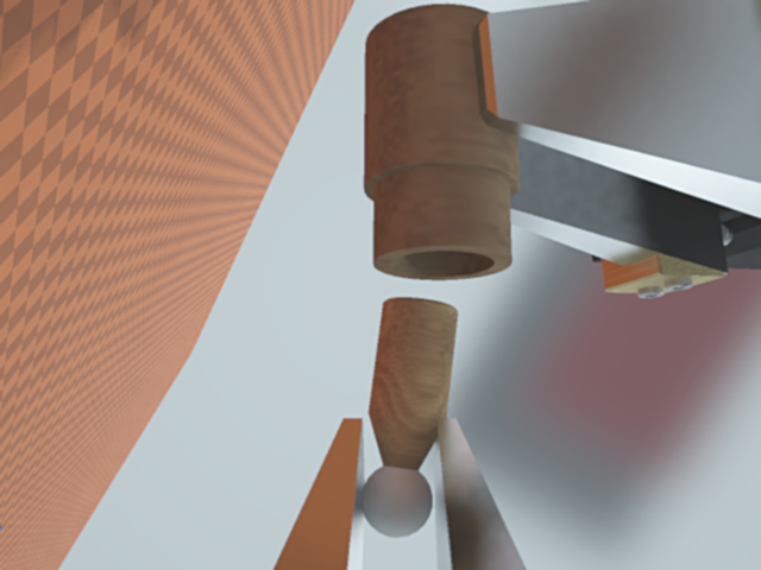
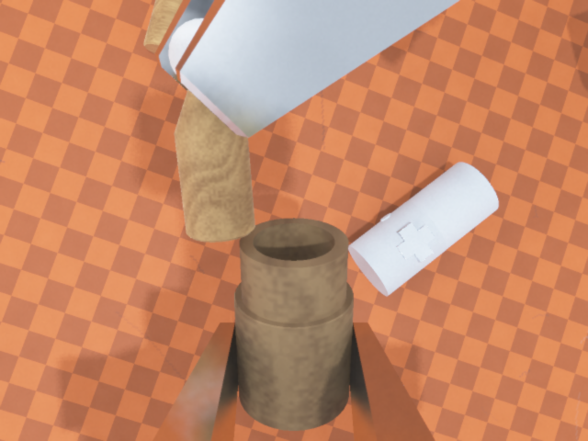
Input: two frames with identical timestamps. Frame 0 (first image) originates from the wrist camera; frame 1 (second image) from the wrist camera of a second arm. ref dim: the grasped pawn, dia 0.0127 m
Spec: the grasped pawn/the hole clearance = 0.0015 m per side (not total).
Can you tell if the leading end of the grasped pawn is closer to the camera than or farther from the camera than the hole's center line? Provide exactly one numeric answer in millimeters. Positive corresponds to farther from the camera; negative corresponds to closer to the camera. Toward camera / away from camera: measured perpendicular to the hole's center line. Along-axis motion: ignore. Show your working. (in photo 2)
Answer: Photo 2: leading end at [221, 231], hole at [293, 240]
Photo 1: leading end at [420, 305], hole at [442, 264]
Let g be the gap along the axis, d the offset away from photo 2's camera, and s the offset to the right in photo 2
s ≈ -13.6 mm
In photo 2 it looks 1.8 mm out along the axis: 0.89 g + 0.45 d + 0.03 s = 1.8
In photo 1 it looks -3.6 mm across the axis (right is positive): -0.92 d + 0.4 s = -3.6
Solving: g = 3.5 mm, d = -2.0 mm
Answer: -2.0
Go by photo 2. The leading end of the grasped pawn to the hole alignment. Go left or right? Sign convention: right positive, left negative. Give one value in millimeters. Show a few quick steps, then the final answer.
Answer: Leading end at [221, 231], hole at [293, 240]
Gap along the axis ≈ 3.5 mm
Pushed straight in, it lands at [222, 247]
Its miss has a component of 72.0 px left
Scale that way ≈ 5.31 px/mm
Offset = 72.0 / 5.31 = 13.6 mm
Answer: 13.6
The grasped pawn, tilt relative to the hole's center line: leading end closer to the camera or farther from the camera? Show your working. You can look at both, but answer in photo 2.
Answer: If it were straight, the grasped pawn would be seen about 64° from end-on
It's seen about 71° from end-on
Its tail end leans 71 - 64 = 7° farther from the camera, so its leading end points closer to the camera
Answer: closer
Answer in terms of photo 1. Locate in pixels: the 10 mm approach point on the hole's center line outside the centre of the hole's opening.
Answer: [443, 330]
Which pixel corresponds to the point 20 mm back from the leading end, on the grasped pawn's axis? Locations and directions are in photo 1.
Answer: [405, 426]
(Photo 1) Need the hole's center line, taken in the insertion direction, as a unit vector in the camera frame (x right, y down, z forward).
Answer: [0.00, -0.97, 0.23]
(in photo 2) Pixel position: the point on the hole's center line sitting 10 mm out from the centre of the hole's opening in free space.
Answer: [293, 192]
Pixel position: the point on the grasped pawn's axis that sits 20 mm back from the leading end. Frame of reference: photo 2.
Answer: [210, 122]
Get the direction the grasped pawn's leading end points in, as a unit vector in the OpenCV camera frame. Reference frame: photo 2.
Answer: [0.06, 0.95, 0.32]
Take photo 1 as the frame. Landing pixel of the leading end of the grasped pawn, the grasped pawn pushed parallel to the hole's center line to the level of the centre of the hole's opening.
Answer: [420, 284]
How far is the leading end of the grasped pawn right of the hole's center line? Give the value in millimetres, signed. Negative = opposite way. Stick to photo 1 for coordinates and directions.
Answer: -3.4
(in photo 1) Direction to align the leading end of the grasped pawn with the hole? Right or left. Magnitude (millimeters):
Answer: 3.4 mm right
